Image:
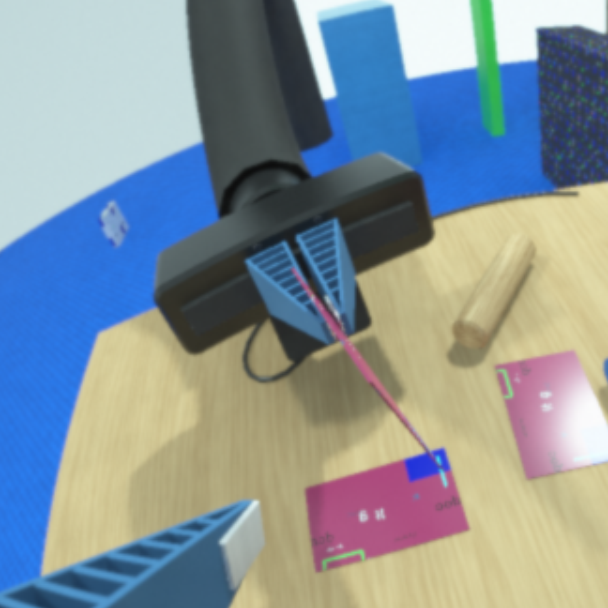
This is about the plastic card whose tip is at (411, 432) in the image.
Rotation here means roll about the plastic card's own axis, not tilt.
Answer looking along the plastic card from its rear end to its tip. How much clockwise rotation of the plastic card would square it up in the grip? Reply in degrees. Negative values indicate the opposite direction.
-12
